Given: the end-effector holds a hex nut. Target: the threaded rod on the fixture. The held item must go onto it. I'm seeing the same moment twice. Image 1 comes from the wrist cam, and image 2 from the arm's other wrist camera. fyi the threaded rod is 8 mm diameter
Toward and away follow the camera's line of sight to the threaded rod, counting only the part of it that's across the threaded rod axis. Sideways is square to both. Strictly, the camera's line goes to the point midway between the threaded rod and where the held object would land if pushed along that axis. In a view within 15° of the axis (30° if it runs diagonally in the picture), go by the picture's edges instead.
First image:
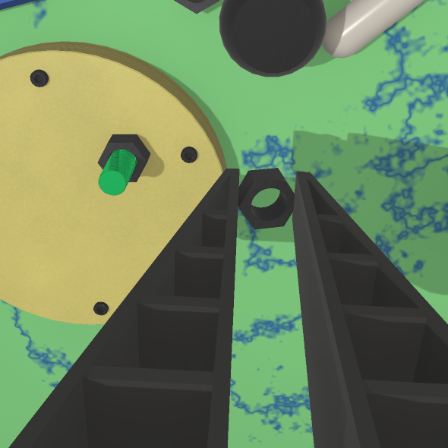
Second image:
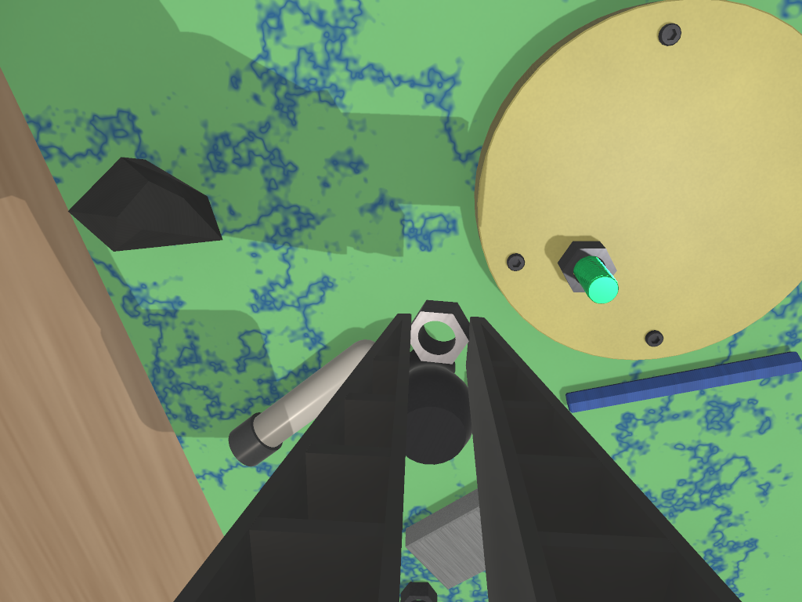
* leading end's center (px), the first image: (262, 191)
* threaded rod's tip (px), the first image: (112, 183)
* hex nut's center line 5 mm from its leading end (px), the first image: (267, 201)
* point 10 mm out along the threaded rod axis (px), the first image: (103, 200)
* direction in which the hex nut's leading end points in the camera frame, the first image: [-0.17, -0.39, 0.90]
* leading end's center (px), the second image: (441, 325)
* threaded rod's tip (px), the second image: (603, 290)
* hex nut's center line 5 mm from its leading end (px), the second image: (438, 334)
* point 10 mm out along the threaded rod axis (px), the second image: (615, 306)
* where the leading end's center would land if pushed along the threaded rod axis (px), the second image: (440, 304)
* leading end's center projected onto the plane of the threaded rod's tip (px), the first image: (262, 171)

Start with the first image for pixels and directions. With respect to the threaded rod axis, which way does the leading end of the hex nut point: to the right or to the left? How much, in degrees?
11° left

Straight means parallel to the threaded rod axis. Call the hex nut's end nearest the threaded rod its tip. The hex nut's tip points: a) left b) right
a

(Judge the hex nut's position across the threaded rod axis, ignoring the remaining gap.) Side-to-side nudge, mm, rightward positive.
-39 mm

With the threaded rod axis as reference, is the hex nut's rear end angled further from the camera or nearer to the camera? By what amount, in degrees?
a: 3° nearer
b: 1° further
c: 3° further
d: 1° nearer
a

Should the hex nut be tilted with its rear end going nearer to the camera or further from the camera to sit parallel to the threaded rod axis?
further

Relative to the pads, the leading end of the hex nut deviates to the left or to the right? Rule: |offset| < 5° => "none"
left

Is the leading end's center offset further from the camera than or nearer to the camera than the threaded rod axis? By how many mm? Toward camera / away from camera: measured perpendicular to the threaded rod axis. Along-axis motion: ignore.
14 mm nearer

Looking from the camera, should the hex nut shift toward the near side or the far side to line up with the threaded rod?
Far side
